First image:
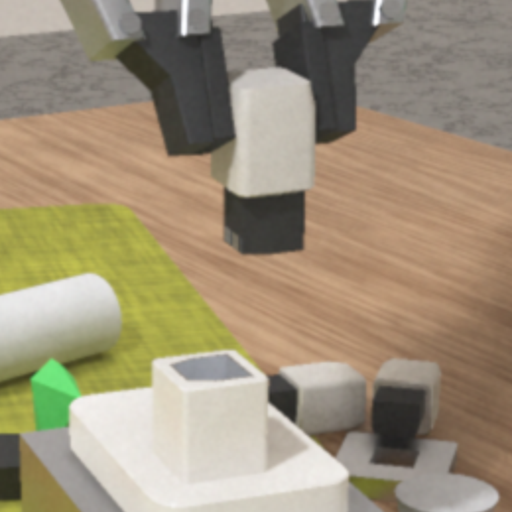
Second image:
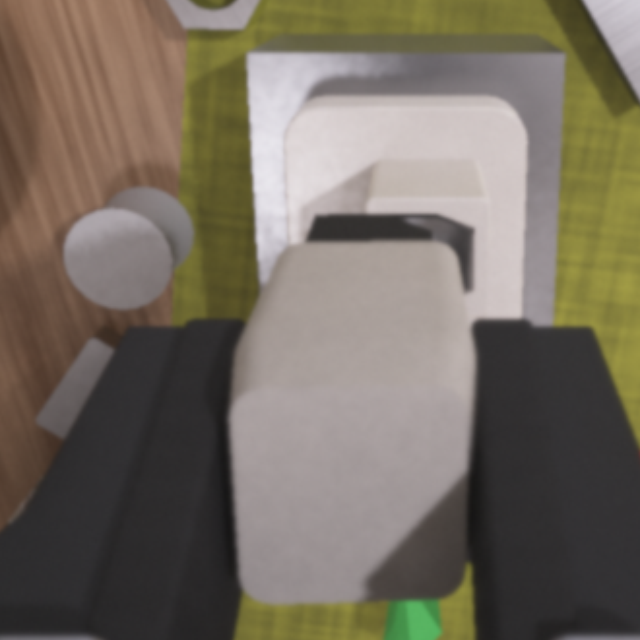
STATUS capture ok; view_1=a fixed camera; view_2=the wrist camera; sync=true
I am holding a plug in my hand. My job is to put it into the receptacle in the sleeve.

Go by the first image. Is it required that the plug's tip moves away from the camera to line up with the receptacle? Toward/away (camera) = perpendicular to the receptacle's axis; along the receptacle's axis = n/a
yes
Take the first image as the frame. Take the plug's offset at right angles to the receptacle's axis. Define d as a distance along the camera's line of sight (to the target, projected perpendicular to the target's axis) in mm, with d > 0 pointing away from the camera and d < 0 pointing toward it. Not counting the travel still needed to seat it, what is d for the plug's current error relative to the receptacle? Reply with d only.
-10.3
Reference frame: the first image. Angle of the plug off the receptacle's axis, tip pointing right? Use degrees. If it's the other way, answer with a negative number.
+1
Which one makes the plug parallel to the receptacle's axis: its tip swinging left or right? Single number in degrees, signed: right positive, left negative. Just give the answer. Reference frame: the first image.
-1
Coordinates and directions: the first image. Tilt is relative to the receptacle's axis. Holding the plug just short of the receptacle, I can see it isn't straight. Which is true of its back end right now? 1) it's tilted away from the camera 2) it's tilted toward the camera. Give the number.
2
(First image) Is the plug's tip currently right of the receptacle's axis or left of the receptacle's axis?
right
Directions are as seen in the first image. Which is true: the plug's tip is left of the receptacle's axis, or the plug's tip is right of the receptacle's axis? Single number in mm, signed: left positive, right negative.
-11.7
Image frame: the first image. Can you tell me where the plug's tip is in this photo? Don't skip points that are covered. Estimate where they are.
x=261, y=245
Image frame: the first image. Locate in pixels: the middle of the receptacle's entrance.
x=209, y=368
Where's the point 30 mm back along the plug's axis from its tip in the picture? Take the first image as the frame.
x=262, y=113
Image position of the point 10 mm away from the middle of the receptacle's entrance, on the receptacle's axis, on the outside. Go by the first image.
x=210, y=328
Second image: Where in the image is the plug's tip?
x=374, y=270
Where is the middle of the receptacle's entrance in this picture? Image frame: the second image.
x=427, y=259
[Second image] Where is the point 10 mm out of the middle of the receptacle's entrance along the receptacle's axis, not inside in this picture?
x=428, y=286
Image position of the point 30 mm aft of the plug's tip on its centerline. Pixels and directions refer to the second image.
x=358, y=426
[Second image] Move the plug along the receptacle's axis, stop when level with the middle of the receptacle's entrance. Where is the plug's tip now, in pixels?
x=387, y=184
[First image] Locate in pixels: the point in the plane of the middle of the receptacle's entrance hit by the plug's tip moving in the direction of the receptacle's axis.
x=259, y=384
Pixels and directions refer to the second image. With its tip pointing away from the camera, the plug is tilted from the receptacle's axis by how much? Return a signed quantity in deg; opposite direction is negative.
+1
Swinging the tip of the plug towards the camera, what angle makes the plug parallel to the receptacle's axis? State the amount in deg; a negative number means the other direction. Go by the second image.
+1
